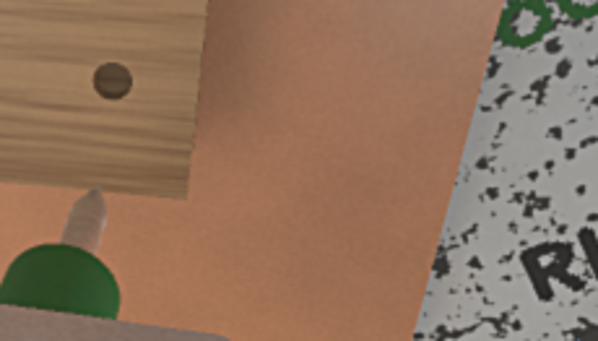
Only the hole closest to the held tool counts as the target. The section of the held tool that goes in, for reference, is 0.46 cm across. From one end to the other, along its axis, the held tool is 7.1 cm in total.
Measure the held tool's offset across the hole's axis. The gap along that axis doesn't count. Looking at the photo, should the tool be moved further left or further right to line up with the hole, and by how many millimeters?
Further left, 2.0 mm
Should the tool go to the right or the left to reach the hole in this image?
The left
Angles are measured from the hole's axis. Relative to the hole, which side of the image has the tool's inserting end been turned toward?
Right
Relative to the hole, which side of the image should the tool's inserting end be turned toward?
Left
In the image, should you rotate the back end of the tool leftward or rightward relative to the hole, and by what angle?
Rightward, 2°
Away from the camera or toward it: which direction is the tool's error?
Away from the camera.
